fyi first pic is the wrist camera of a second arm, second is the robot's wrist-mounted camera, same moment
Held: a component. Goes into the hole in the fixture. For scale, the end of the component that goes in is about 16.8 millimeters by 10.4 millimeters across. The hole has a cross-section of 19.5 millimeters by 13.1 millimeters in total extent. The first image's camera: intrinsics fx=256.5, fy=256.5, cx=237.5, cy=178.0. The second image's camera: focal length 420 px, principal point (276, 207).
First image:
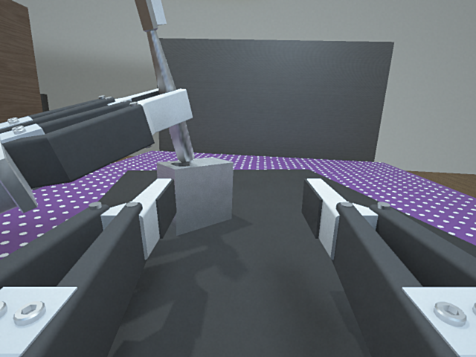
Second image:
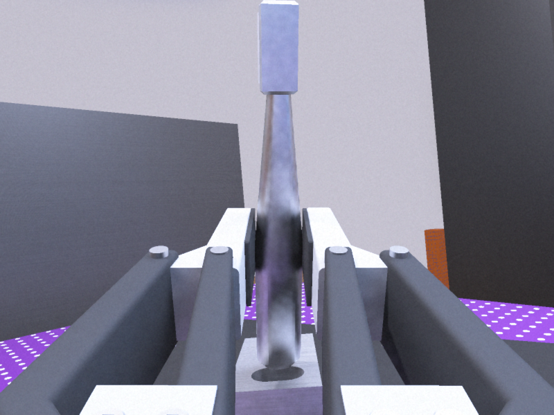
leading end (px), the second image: (278, 363)
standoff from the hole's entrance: 1 mm
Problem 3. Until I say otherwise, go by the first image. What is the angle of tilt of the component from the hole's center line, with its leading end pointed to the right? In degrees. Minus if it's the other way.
13
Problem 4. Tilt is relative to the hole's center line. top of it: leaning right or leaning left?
left
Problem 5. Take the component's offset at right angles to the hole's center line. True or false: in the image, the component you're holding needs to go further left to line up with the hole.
True
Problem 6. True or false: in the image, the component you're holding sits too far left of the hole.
False
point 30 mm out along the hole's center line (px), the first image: (179, 128)
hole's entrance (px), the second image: (277, 373)
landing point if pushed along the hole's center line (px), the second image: (279, 367)
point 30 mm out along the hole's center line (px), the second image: (270, 291)
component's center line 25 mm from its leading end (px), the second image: (278, 306)
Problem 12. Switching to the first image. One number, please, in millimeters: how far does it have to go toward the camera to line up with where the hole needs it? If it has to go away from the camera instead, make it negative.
+3 mm
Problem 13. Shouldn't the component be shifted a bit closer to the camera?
Yes
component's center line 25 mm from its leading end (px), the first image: (179, 135)
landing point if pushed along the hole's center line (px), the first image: (187, 163)
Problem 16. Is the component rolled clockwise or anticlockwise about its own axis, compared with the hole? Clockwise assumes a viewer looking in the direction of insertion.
anticlockwise
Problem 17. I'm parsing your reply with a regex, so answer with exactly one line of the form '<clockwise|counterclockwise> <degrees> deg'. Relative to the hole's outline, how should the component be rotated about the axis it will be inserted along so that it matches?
clockwise 13 deg
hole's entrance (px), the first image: (180, 164)
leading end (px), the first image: (187, 162)
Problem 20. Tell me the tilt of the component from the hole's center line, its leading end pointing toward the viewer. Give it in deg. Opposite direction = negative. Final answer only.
-14
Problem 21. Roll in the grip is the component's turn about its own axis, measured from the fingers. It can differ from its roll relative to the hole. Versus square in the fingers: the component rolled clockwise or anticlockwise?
anticlockwise
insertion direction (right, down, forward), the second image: [0.08, 1.00, -0.01]
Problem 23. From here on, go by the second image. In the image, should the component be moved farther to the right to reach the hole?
No
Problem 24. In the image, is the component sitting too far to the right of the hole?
Yes
